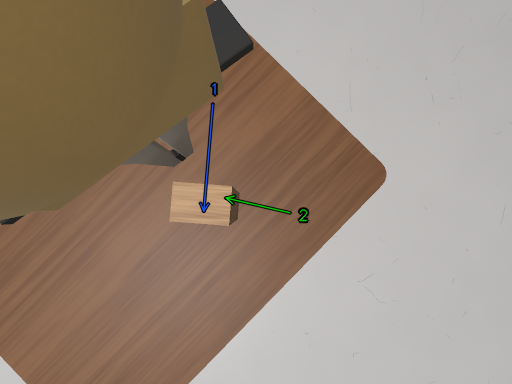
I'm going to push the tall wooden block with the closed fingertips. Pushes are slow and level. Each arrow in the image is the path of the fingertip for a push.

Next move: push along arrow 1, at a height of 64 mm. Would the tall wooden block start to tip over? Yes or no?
Yes
